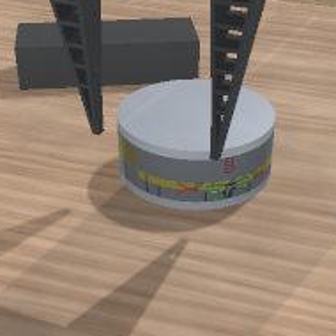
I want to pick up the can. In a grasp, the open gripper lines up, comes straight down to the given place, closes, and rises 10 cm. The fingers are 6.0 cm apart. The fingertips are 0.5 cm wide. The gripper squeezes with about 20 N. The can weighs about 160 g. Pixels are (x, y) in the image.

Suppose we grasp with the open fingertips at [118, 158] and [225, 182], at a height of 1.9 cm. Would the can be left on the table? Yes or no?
Yes
